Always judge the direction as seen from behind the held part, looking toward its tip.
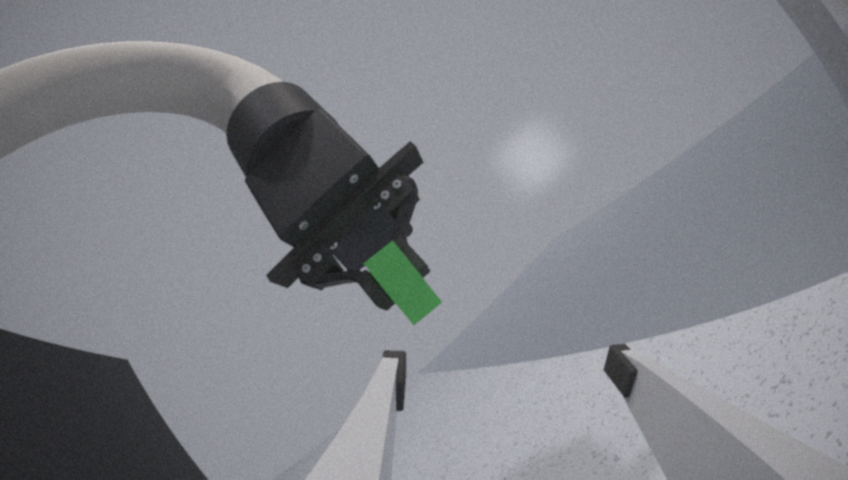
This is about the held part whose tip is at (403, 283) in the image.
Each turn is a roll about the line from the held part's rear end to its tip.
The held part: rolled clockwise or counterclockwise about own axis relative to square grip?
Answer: counterclockwise
